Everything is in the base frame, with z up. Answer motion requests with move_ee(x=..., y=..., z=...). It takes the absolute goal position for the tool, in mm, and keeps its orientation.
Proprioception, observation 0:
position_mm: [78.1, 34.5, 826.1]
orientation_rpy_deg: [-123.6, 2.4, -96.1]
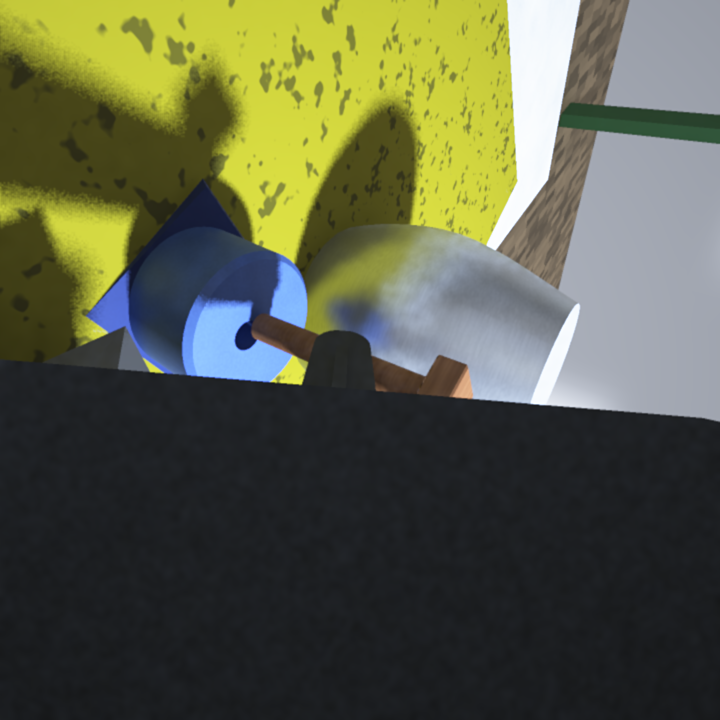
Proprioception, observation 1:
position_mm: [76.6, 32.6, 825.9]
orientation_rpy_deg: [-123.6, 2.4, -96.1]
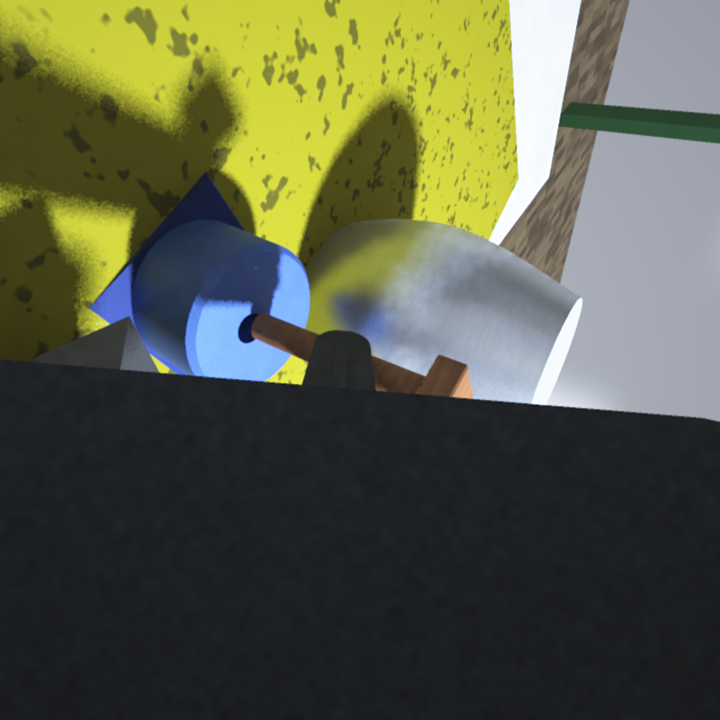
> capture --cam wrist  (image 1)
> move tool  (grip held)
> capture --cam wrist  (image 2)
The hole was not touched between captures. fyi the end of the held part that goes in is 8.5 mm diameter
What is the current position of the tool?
[76.6, 32.6, 825.9]
